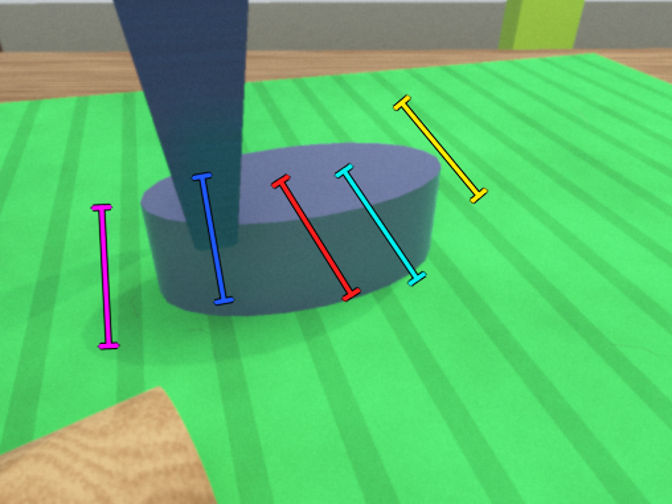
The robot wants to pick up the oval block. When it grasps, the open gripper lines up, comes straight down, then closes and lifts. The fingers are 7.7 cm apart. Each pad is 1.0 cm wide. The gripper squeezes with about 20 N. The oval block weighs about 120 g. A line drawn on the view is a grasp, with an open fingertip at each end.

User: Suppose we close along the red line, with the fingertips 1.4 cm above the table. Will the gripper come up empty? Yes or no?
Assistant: No
